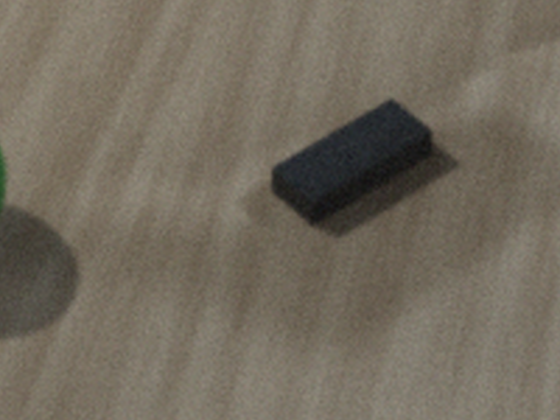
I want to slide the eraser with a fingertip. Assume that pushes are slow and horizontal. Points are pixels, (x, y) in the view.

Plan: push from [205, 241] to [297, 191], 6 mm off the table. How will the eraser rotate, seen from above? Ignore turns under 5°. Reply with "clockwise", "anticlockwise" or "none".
none
